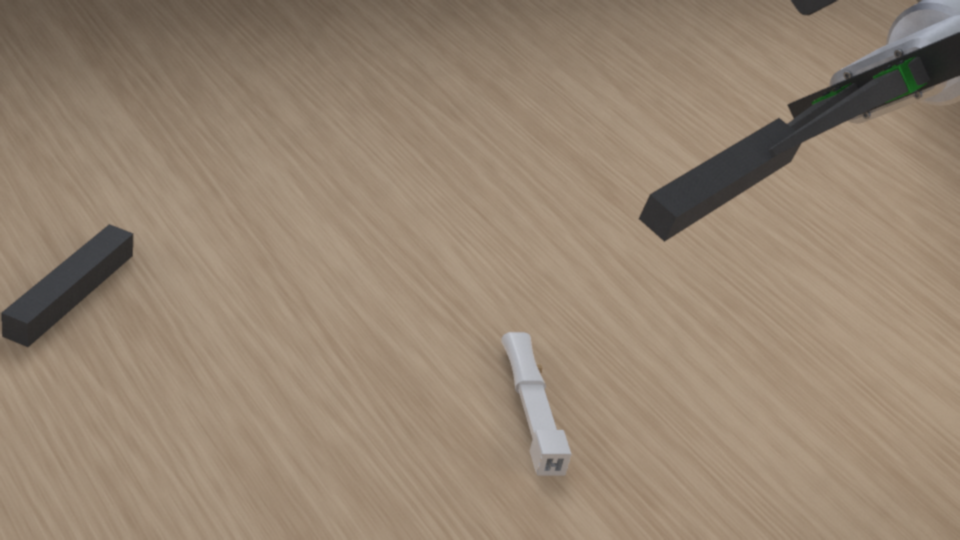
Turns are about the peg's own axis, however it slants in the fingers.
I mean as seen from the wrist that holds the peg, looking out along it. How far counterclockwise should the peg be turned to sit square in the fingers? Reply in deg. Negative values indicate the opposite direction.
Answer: 31.7

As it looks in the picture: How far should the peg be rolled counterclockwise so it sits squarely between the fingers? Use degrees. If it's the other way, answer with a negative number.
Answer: -31.7
